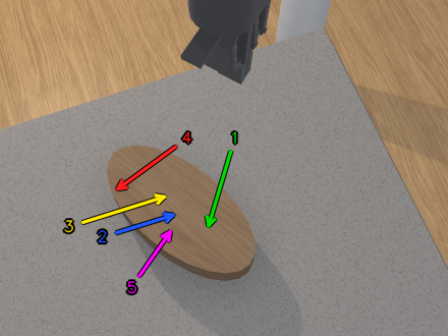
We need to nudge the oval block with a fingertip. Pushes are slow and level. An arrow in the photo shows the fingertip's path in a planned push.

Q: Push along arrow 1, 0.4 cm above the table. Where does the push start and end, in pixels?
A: From (230, 151) to (208, 225)

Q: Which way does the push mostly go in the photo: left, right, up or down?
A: down

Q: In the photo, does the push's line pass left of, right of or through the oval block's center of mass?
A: Right of it

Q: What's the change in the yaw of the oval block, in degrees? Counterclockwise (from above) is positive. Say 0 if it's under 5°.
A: -30
